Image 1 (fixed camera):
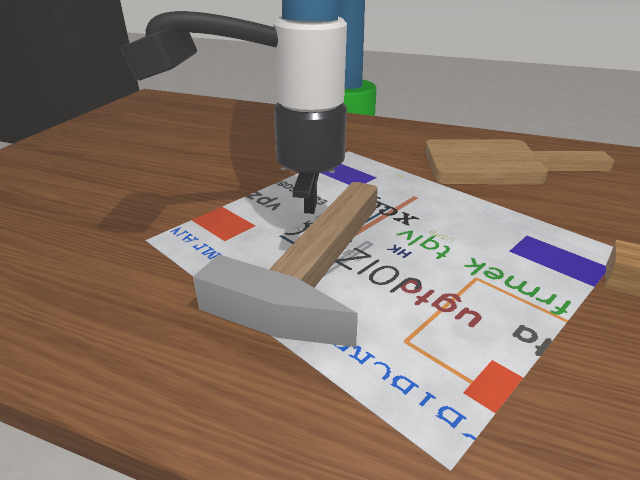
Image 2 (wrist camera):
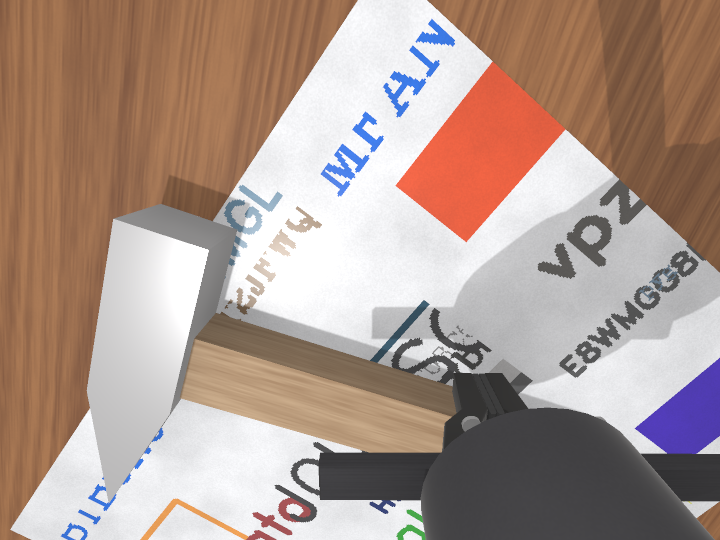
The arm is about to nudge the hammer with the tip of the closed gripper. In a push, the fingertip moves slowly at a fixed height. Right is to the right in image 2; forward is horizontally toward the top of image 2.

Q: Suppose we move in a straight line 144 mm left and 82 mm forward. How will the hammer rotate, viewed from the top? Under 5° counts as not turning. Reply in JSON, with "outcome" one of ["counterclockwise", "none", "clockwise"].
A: {"outcome": "counterclockwise"}

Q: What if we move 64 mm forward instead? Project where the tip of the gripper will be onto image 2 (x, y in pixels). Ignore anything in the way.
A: (494, 227)
